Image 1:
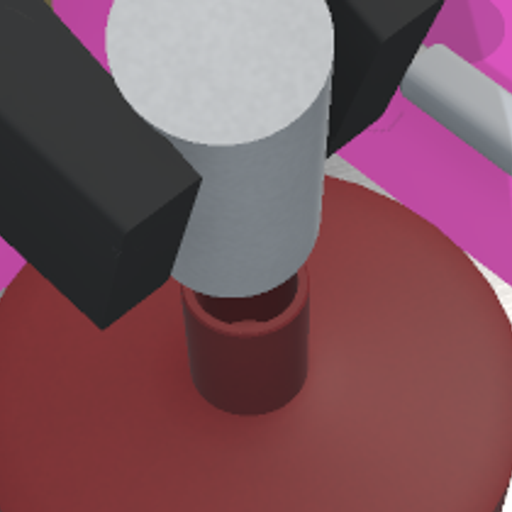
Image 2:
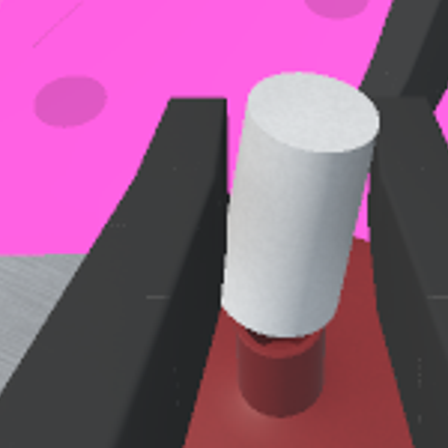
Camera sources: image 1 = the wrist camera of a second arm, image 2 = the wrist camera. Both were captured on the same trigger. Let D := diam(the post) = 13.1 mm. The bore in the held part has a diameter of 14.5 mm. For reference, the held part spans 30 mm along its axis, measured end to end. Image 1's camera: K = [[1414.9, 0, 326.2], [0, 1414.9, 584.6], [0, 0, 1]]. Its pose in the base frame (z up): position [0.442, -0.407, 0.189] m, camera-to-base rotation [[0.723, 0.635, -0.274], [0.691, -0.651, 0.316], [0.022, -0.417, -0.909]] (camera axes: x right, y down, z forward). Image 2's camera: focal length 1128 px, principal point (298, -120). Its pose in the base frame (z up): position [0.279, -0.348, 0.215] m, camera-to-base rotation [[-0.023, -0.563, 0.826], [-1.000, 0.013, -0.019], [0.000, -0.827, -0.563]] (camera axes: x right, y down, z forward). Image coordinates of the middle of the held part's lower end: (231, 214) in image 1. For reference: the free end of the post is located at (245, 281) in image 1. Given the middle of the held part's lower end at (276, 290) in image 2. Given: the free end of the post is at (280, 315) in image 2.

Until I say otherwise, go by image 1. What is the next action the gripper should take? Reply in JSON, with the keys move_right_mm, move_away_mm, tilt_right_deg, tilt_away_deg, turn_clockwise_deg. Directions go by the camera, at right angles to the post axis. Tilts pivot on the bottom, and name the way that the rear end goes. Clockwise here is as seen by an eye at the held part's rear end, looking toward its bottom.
{"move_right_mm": 1.0, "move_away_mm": -1.7, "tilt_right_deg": 0, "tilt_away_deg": 14, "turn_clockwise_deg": 0}

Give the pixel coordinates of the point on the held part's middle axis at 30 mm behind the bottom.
(220, 39)

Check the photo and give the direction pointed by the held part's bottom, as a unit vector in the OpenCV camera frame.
[-0.04, 0.18, 0.98]

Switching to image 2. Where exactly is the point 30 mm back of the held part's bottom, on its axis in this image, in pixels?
(313, 110)

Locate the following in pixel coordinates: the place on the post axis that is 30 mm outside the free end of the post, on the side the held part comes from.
(277, 172)

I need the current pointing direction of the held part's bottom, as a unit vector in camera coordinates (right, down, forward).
[-0.16, 0.91, 0.39]

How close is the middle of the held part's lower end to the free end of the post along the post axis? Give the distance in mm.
8 mm

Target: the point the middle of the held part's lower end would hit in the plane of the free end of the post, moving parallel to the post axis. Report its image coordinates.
(277, 327)

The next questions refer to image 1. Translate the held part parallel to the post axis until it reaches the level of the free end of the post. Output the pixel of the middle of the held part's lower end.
(234, 268)
